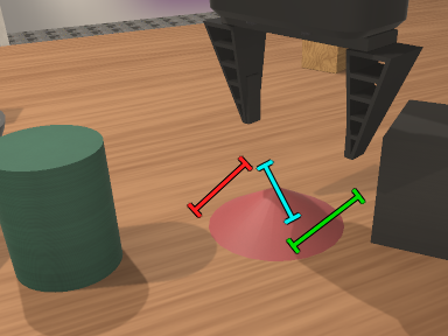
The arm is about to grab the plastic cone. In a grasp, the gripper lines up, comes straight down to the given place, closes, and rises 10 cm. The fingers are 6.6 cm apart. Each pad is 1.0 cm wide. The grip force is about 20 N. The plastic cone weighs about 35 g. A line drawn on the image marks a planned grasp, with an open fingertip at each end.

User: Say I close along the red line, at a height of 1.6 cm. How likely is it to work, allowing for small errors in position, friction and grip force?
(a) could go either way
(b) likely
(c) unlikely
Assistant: c
